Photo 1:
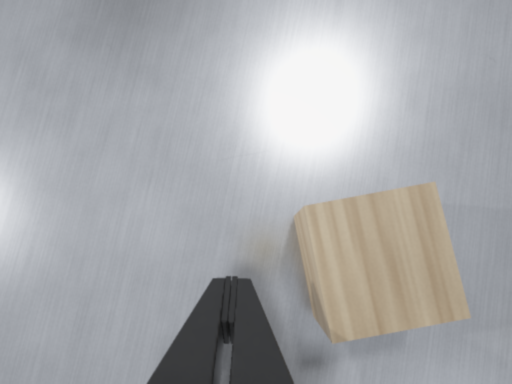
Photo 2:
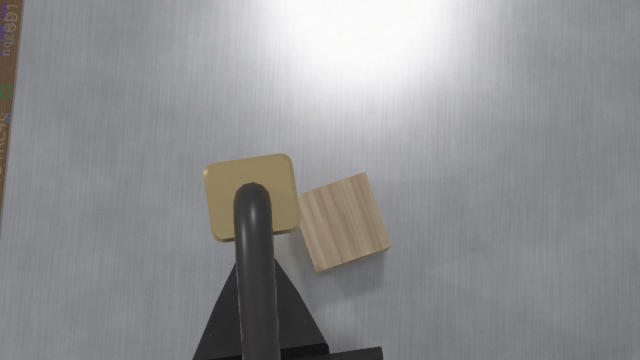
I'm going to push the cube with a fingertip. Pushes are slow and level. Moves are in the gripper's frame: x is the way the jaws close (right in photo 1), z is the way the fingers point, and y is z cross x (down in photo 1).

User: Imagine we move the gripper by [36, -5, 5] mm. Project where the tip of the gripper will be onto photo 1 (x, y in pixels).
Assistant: [345, 265]

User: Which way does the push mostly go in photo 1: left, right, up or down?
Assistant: right

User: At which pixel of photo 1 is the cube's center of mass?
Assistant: [366, 258]

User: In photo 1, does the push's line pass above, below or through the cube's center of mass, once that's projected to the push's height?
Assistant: Through it

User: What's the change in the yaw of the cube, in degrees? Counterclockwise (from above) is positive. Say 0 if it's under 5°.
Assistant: 0
